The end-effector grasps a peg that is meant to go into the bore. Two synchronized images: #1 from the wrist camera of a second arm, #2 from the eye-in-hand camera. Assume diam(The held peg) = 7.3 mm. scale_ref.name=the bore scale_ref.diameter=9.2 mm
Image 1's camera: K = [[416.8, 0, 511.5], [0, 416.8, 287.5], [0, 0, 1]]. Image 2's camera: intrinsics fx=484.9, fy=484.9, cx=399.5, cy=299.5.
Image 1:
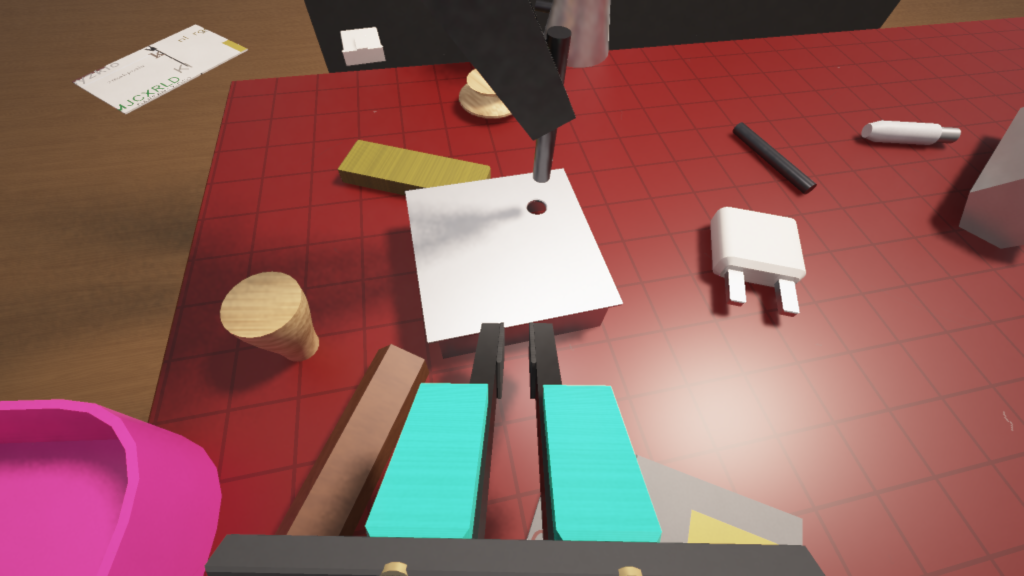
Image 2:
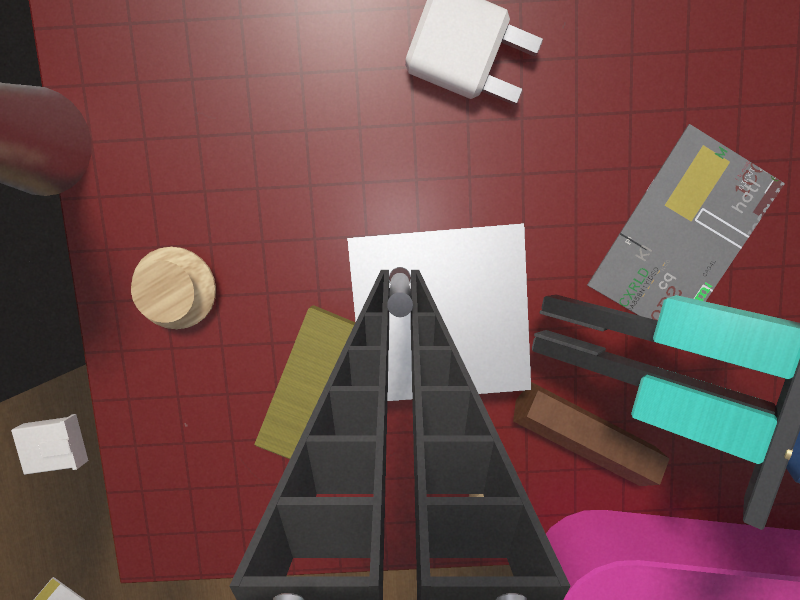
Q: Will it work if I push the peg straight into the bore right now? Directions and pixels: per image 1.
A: Yes. It's lined up and straight, so guide it straight in.
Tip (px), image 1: [541, 176]
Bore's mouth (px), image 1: [536, 206]
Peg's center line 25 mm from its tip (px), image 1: [547, 124]
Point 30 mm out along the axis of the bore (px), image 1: [543, 152]
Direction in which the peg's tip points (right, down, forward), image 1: [-0.04, 0.53, 0.85]
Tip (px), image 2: [399, 281]
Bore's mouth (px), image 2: [399, 278]
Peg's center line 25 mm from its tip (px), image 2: [399, 290]
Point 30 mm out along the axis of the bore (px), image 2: [399, 286]
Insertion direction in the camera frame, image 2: [0.00, -0.15, 0.99]
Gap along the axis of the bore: 17.5 mm
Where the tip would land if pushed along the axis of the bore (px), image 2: [399, 277]
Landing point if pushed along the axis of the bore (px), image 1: [537, 206]

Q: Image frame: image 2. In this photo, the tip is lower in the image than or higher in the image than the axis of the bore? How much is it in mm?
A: 0.4 mm higher
